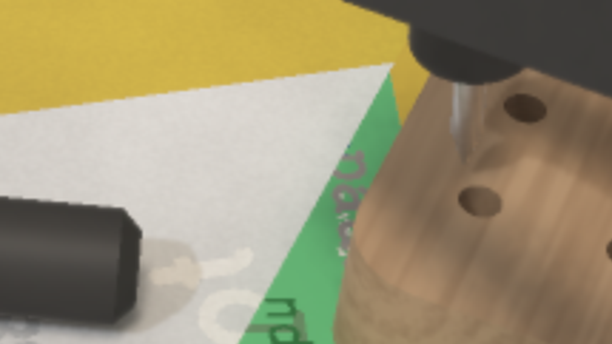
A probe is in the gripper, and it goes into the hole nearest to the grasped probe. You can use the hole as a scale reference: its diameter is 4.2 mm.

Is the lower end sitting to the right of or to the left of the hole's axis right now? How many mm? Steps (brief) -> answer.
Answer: Lower end at (464,162), hole at (480,201)
Gap along the axis ≈ 2.0 mm
Pushed straight in, it lands at (459,178)
Its miss has a component of 25.9 px to the left
Scale that way ≈ 10.72 px/mm
Offset = 25.9 / 10.72 = 2.4 mm
So: 2.4 mm left
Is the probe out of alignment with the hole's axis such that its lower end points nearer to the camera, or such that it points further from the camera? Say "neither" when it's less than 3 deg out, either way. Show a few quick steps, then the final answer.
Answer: If it were straight, the probe would be seen about 49° from end-on
It's seen about 43° from end-on
Its tail end leans 49 - 43 = 6° nearer to the camera, so its lower end points further from the camera
So: further
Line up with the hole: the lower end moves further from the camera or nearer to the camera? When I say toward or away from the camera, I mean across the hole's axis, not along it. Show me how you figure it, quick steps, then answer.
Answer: Lower end at (464,162), hole at (480,201)
Gap along the axis ≈ 2.0 mm
Pushed straight in, it lands at (459,178)
Its miss has a component of 17.2 px further from the camera
Scale that way ≈ 7.3 px/mm
Offset = 17.2 / 7.3 = 2.4 mm
So: nearer
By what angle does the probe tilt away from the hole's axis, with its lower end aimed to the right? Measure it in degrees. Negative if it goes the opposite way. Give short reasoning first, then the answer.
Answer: Lower end at (464,162)
10 mm back along its center line: (470,84)
If it were straight, that would be at (486,78)
The difference has a component of 13.4 px to the left
At about 11.27 px/mm, that's 13.4 / 11.27 = 1.2 mm
Its tail end leans asin(1.2 / 10) = 7° that way, so its lower end points to the right
So: 7
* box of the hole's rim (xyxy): [458, 185, 502, 217]
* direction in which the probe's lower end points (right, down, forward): [0.07, 0.51, 0.86]
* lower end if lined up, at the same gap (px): (484,185)
